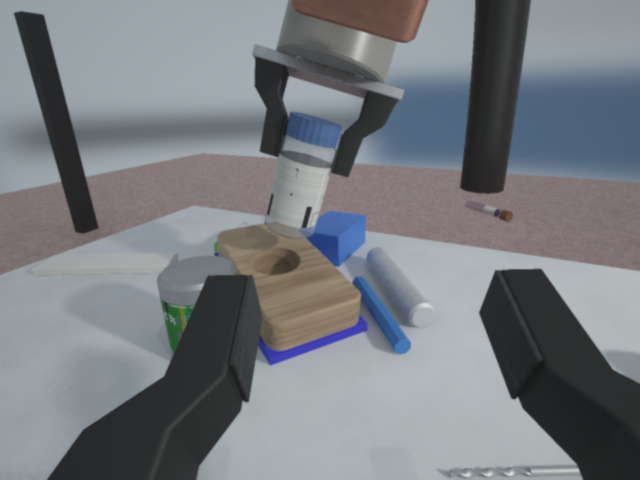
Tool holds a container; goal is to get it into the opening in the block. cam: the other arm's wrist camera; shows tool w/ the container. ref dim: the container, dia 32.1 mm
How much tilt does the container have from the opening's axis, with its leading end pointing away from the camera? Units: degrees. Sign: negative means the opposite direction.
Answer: -4
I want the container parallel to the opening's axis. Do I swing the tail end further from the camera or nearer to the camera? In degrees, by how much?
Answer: 4° nearer
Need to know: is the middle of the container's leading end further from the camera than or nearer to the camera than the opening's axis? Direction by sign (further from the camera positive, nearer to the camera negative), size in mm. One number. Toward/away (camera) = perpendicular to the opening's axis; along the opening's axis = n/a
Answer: 6.5
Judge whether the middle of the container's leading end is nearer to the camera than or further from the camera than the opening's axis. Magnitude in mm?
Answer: 6.5 mm further
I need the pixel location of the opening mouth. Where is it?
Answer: (274, 260)
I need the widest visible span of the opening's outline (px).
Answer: 52
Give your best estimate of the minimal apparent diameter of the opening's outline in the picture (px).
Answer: 27
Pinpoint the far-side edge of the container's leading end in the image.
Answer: (287, 220)
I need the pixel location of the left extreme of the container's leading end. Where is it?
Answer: (266, 224)
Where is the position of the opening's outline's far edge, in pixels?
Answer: (274, 247)
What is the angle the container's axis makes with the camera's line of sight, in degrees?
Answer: 68
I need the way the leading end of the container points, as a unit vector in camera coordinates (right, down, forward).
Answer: [-0.27, 0.89, 0.37]
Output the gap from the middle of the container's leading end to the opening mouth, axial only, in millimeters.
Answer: 19.4
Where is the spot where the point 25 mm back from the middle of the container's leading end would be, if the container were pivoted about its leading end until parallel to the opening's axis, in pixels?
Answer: (288, 192)
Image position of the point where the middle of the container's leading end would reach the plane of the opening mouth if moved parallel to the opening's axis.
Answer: (288, 254)
